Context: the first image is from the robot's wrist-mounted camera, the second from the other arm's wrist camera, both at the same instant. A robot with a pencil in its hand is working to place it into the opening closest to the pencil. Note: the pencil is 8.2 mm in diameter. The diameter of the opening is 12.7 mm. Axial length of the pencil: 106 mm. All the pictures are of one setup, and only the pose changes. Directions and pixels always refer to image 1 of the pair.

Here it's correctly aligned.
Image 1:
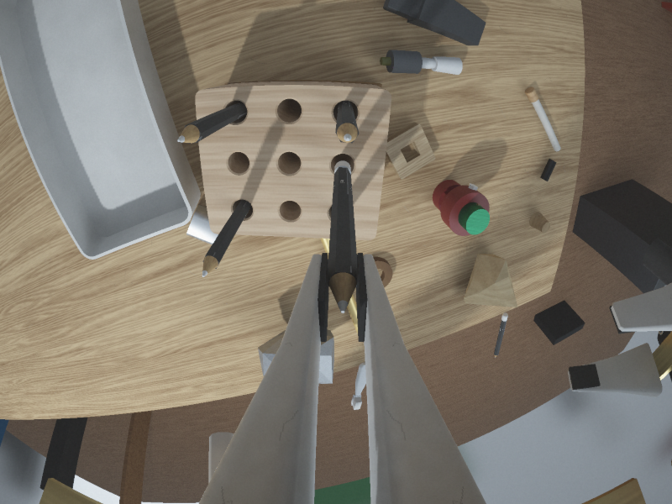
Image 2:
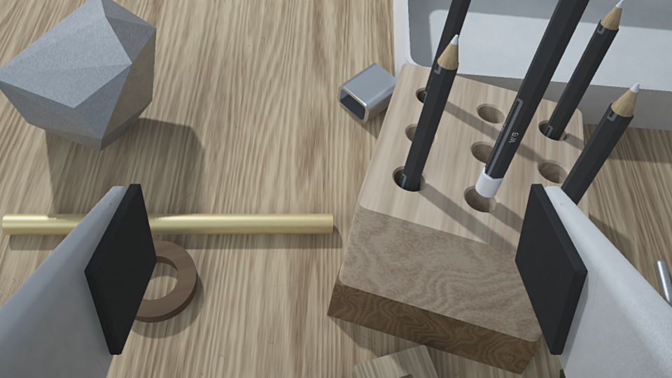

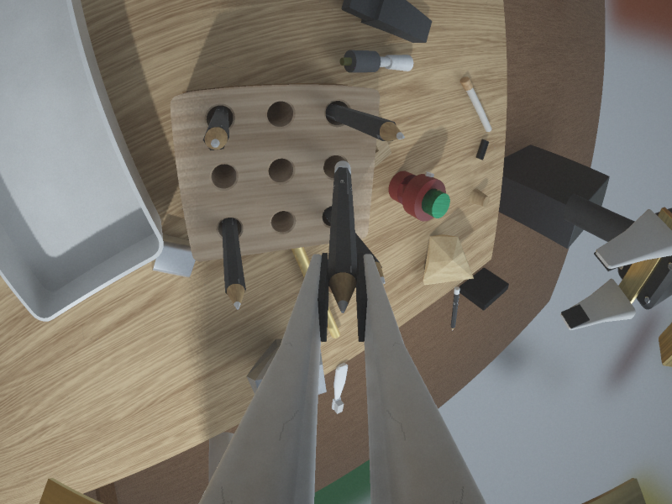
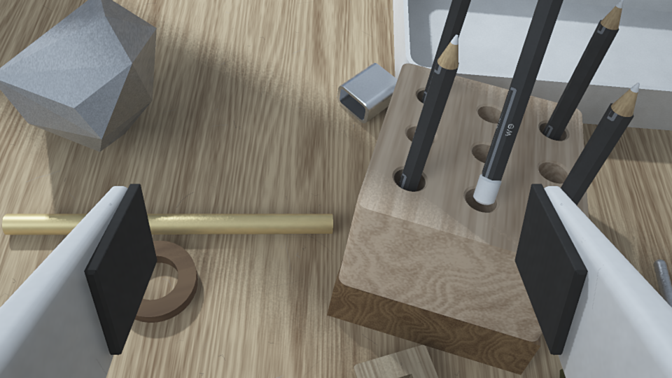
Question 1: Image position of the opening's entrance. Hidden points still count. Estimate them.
(335, 167)
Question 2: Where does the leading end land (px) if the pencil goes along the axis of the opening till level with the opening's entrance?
(341, 166)
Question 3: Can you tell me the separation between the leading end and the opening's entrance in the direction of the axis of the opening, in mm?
2.0 mm

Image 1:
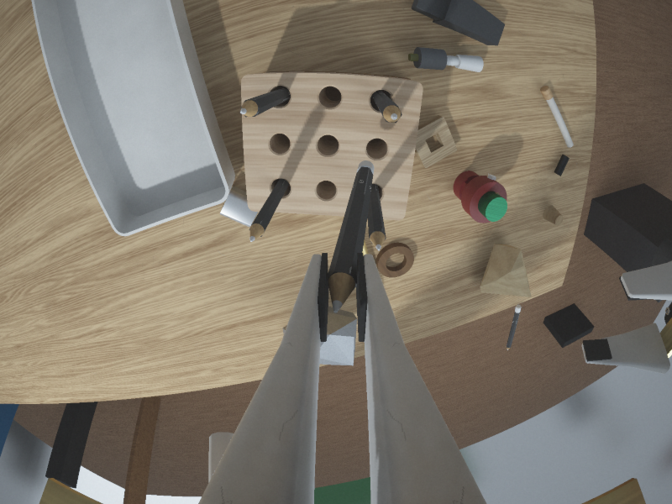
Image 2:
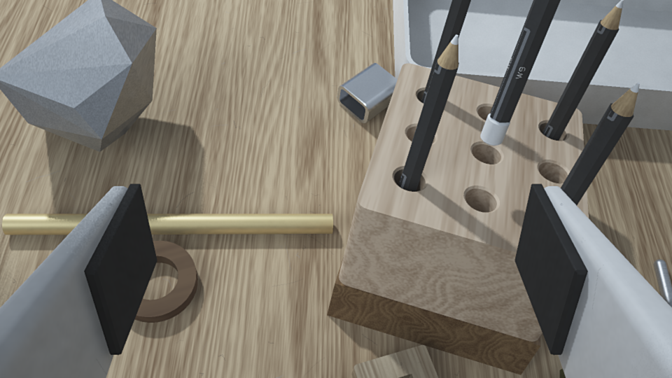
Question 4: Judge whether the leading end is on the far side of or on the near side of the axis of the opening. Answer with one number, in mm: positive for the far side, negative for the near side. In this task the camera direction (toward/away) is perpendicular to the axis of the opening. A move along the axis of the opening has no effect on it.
2.9
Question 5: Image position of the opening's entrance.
(377, 148)
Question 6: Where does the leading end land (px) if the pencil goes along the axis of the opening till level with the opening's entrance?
(365, 155)
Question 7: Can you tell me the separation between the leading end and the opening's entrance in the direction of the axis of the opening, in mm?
23.1 mm

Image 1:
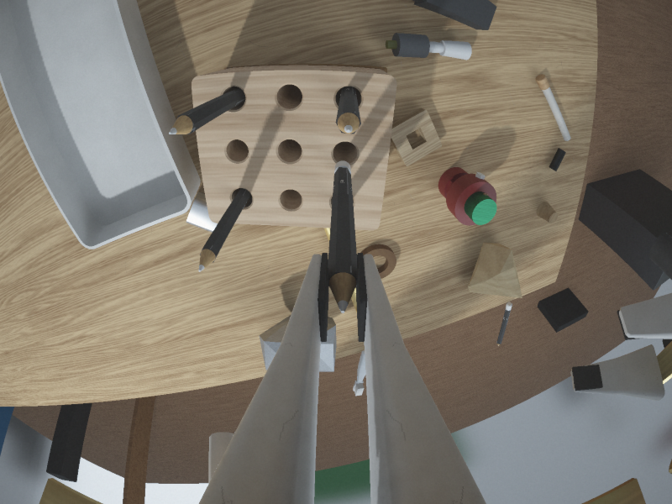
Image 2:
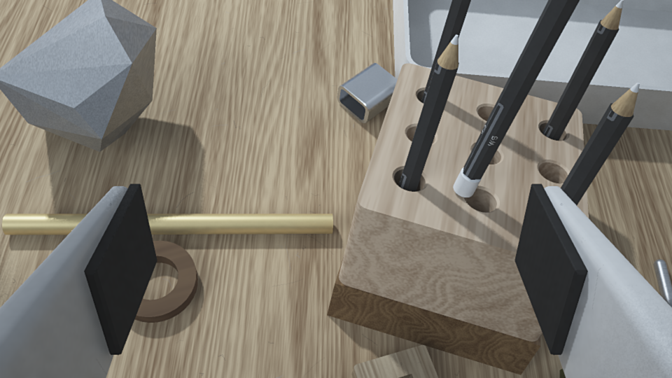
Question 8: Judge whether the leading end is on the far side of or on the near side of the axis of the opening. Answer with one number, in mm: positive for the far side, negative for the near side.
7.8
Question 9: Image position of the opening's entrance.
(345, 153)
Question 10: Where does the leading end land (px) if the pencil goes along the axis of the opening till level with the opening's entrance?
(342, 167)
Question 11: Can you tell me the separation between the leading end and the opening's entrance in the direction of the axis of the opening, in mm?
0.3 mm

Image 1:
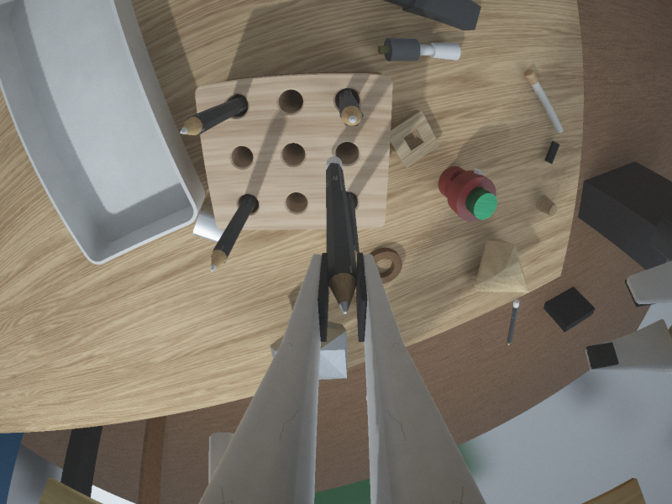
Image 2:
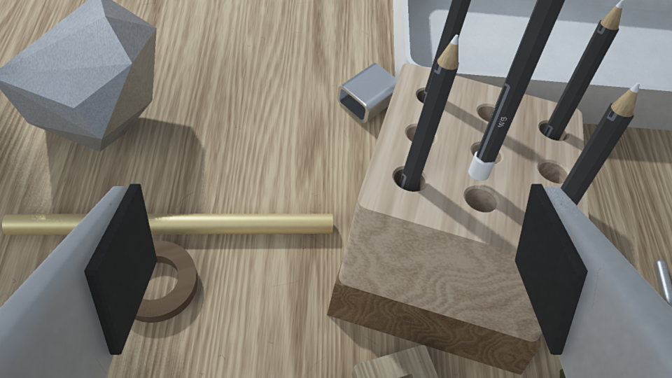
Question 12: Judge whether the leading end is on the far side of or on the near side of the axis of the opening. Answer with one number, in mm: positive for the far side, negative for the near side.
3.6
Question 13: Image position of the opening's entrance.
(347, 153)
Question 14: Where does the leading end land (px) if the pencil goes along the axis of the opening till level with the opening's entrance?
(334, 160)
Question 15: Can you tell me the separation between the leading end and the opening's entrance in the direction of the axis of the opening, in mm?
5.2 mm

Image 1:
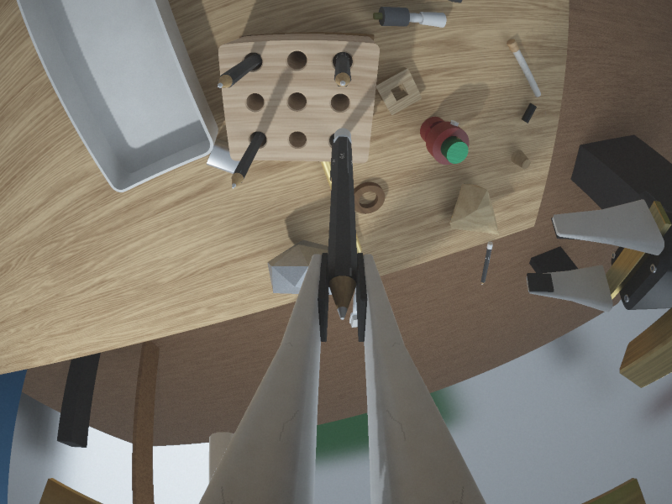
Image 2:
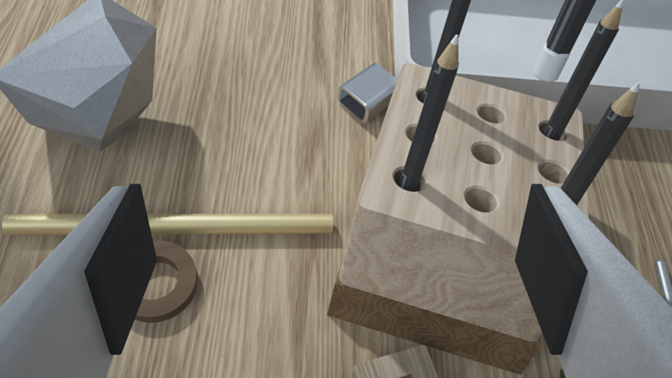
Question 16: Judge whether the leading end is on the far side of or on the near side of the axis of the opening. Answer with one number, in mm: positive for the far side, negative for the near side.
-1.3
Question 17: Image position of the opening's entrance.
(340, 102)
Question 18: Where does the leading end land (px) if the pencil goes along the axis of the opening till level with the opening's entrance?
(342, 101)
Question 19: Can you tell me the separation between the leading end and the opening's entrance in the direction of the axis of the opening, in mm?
59.2 mm
